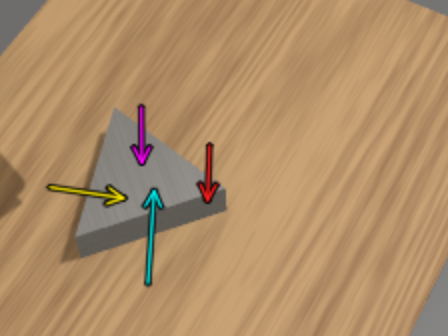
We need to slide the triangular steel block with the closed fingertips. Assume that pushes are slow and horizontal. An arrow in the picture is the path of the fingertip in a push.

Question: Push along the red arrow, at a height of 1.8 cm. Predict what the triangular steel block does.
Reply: It slides, and turns clockwise by about 20° (seen from above).

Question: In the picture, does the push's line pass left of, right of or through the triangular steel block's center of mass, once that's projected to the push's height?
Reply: Right of it
